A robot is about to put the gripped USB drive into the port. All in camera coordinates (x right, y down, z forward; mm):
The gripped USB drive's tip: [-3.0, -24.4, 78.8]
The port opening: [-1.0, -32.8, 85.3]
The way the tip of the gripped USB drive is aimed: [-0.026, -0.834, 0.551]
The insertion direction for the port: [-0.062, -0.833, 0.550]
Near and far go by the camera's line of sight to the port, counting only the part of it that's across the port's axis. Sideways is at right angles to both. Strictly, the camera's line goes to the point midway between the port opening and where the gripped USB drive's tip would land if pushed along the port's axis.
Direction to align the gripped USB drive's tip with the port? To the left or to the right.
right
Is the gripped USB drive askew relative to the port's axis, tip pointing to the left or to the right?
right
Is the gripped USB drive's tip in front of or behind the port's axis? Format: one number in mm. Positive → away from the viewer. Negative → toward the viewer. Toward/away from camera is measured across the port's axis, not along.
-1
